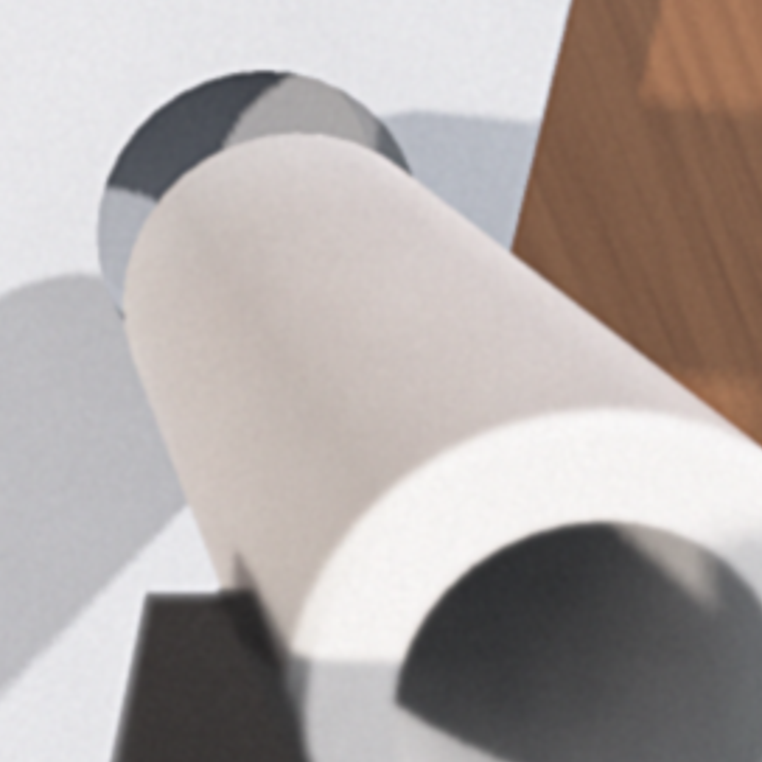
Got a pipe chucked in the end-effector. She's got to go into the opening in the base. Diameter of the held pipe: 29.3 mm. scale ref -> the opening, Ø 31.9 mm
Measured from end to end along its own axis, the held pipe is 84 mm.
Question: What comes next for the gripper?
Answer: Move the pipe 1.0 mm right. Then guide it straight in.
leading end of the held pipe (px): (290, 299)
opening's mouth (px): (257, 231)
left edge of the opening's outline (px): (96, 231)
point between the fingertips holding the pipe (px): (523, 642)
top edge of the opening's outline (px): (265, 70)
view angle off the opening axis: 15°
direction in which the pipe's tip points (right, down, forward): [0.00, -0.26, 0.96]
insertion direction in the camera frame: [0.00, -0.27, 0.96]
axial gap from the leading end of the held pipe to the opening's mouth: 24.8 mm
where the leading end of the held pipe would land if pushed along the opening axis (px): (247, 239)
